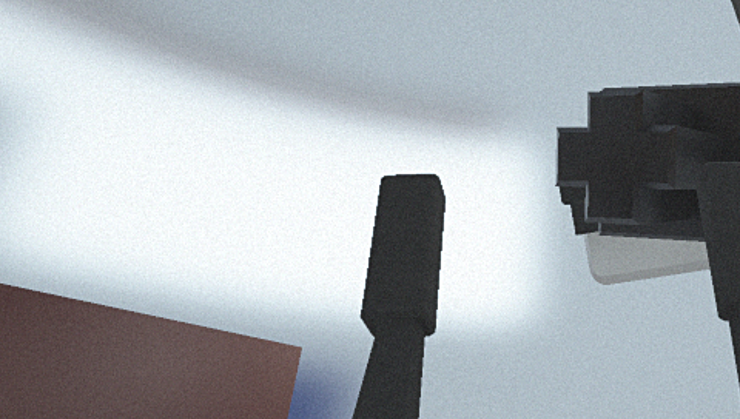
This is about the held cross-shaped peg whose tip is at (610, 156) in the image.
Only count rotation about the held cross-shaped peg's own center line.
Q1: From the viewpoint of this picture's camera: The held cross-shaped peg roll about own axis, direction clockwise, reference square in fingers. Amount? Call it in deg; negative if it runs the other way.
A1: +12.8
